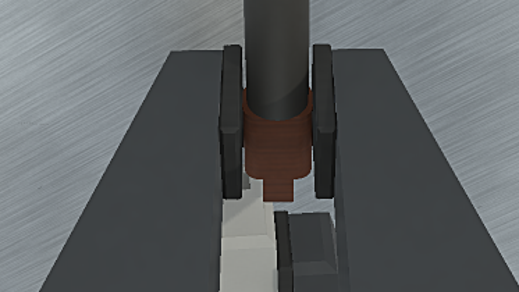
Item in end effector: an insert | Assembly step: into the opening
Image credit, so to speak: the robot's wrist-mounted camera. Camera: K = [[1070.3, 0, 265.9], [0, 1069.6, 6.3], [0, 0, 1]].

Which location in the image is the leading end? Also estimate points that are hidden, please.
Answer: (278, 194)
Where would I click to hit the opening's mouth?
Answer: (234, 181)
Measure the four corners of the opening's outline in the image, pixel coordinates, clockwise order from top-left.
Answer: (218, 174), (249, 172), (250, 188), (219, 190)
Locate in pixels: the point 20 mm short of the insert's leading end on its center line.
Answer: (277, 84)
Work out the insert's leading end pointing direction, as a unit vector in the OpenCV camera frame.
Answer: [0.01, 0.79, 0.61]
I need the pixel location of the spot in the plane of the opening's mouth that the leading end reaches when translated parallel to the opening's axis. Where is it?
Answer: (278, 209)
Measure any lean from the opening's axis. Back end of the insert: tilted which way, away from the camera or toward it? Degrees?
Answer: Toward the camera, 1.6°
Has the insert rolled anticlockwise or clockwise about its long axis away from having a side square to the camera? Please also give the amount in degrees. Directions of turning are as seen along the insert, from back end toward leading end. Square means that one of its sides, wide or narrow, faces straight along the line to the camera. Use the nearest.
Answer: 0.0 degrees
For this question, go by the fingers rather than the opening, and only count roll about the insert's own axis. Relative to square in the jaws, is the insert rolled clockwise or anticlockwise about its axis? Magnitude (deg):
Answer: 0.0 degrees
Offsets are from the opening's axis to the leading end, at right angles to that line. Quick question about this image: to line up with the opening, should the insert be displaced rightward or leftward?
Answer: It should be displaced leftward.
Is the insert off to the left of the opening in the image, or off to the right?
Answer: It's off to the right.
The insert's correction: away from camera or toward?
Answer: Away from the camera.
